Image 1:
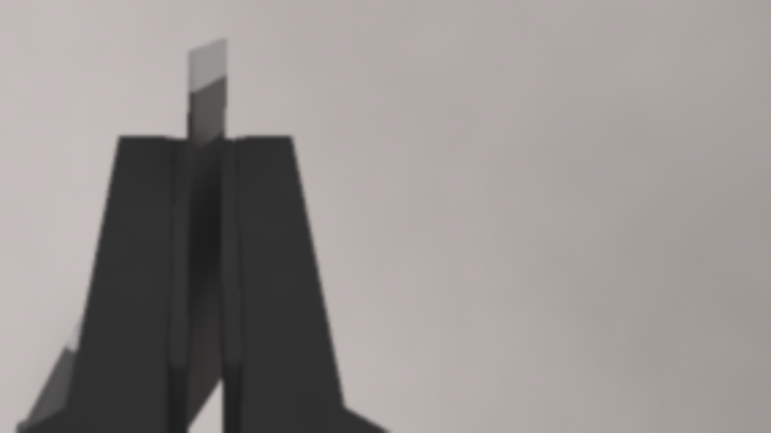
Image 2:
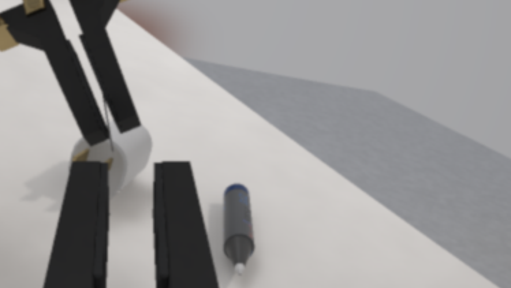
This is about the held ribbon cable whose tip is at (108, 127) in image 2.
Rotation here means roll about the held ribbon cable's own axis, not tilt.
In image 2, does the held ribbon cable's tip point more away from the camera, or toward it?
Toward
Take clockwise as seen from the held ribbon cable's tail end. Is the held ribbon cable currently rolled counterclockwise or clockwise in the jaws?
Counterclockwise
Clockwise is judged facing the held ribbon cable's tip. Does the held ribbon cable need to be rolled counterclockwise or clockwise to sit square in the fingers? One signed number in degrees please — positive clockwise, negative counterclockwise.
-14
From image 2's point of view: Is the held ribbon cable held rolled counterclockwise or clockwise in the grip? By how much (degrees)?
Clockwise, 14°
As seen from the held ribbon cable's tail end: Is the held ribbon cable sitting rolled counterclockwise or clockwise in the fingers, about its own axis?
Counterclockwise
